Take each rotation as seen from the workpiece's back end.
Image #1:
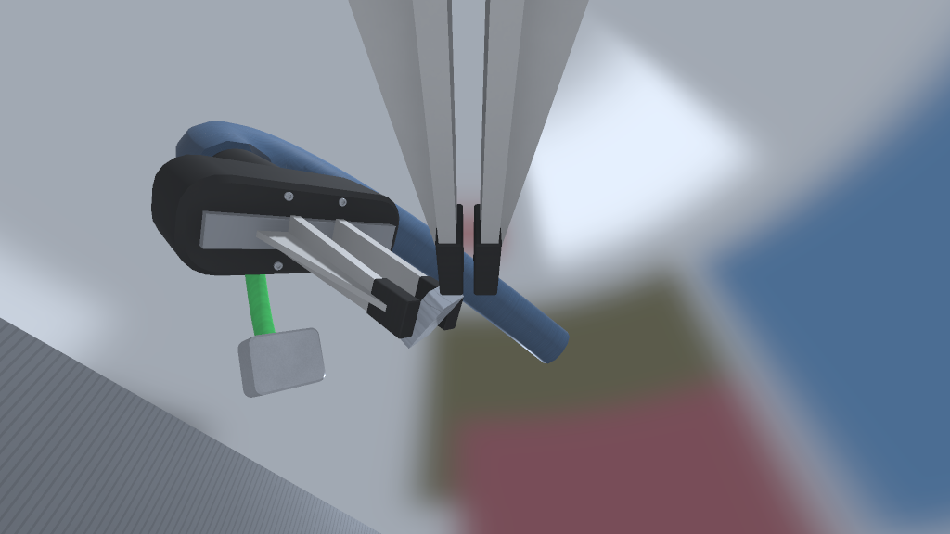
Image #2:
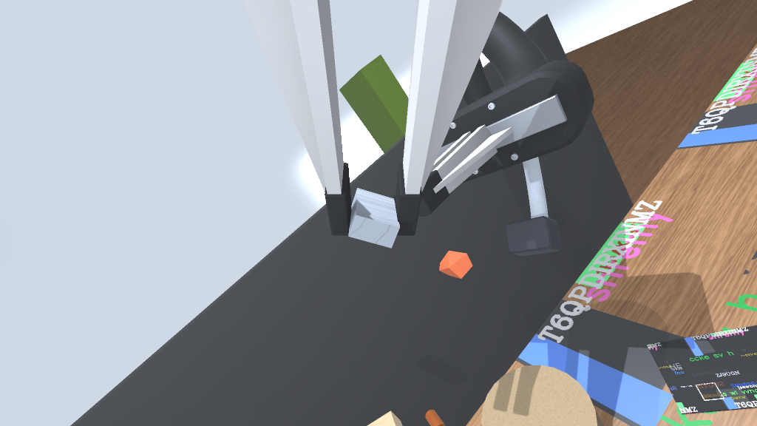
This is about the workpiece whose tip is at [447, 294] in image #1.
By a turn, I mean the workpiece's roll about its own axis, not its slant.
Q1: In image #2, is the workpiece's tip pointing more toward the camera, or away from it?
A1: Away
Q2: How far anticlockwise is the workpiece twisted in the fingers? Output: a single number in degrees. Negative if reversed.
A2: -18
